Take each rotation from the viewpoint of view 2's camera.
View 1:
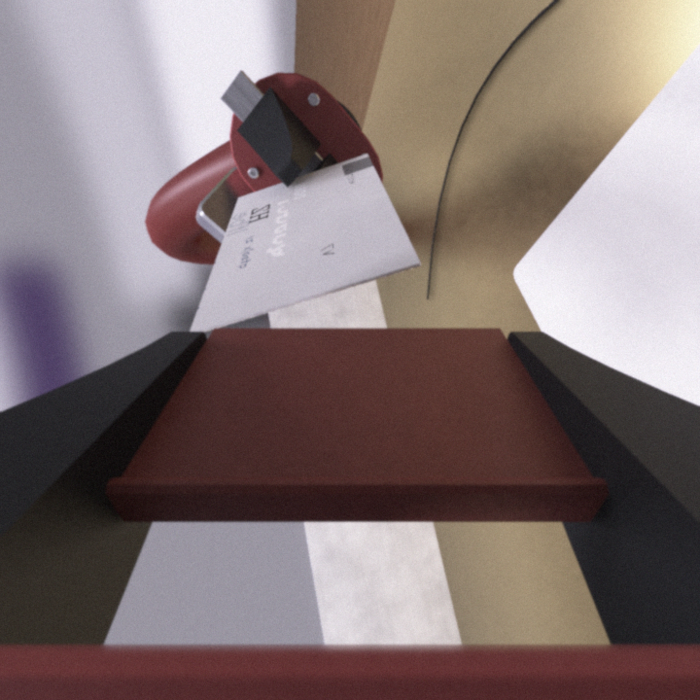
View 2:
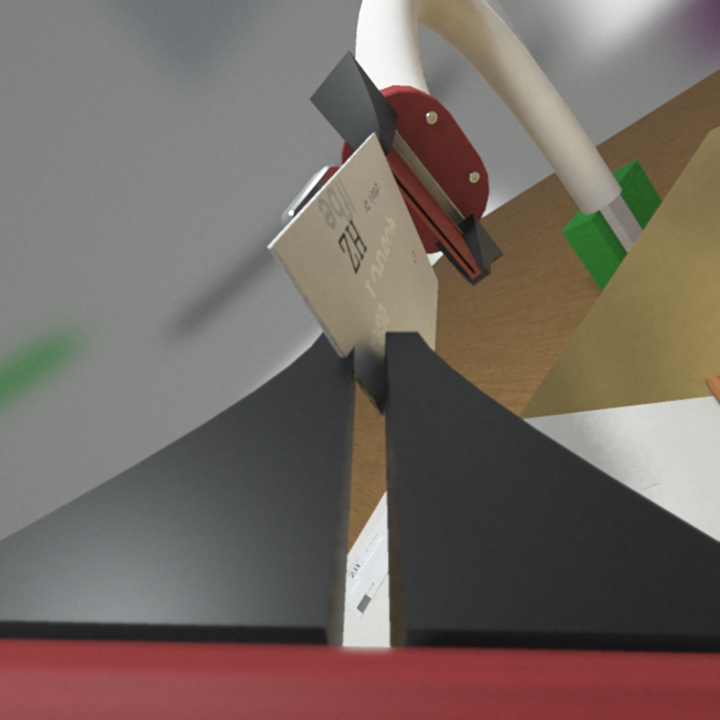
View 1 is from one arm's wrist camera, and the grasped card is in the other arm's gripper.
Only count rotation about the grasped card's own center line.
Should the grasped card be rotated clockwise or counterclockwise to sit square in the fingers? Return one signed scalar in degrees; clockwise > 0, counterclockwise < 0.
+27.5
